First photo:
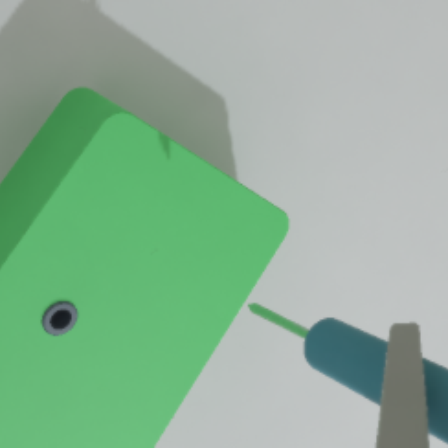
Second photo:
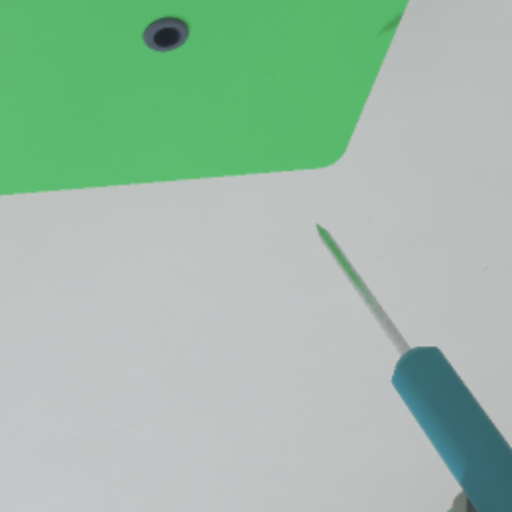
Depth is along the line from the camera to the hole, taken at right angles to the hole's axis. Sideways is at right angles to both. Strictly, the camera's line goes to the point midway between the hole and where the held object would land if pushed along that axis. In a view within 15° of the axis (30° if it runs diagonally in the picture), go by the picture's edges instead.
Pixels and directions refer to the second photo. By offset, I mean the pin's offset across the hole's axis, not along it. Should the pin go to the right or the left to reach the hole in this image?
The left
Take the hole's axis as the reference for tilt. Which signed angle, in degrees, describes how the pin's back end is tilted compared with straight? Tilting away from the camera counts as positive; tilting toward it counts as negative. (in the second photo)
-5°
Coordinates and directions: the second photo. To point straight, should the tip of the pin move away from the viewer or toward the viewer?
toward
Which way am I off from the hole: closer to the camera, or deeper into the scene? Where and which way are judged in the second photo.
Deeper into the scene.
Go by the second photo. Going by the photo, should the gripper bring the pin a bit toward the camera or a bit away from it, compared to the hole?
A bit toward the camera, 32.6 mm.
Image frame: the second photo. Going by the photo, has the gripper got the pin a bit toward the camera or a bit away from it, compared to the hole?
A bit away from the camera, 32.6 mm.
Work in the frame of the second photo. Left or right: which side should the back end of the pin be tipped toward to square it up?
Left
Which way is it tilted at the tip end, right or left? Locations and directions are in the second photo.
left
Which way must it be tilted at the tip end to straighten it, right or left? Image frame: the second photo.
right
